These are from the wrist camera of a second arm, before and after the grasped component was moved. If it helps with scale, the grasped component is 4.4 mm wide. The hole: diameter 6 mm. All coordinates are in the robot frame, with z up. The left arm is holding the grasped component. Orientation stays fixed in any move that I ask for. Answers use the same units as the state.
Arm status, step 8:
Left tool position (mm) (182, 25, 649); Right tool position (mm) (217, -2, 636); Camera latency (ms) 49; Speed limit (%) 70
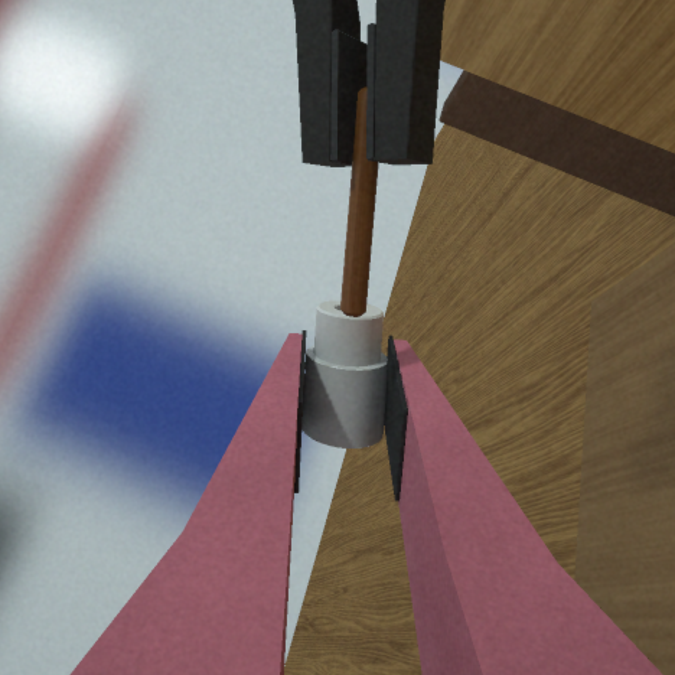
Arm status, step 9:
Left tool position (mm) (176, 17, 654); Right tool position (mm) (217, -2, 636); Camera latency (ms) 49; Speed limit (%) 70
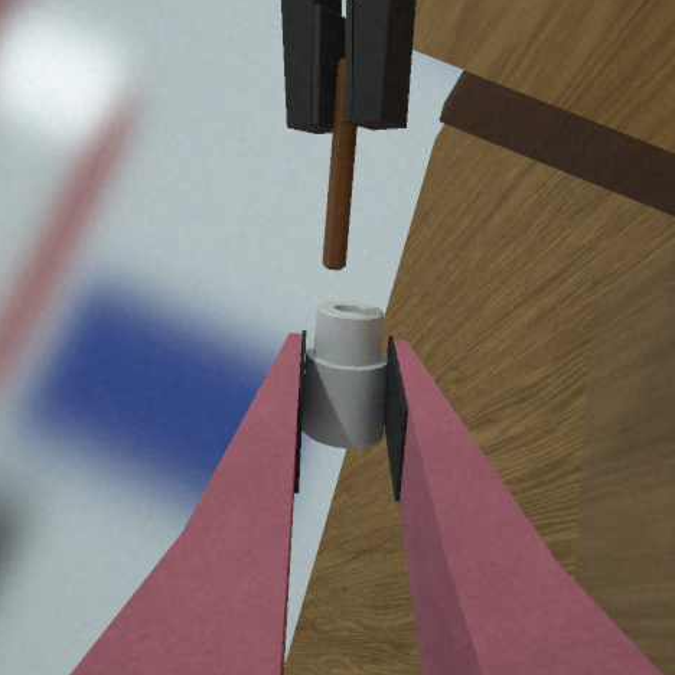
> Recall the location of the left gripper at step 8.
(182, 25, 649)
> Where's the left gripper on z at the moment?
654 mm
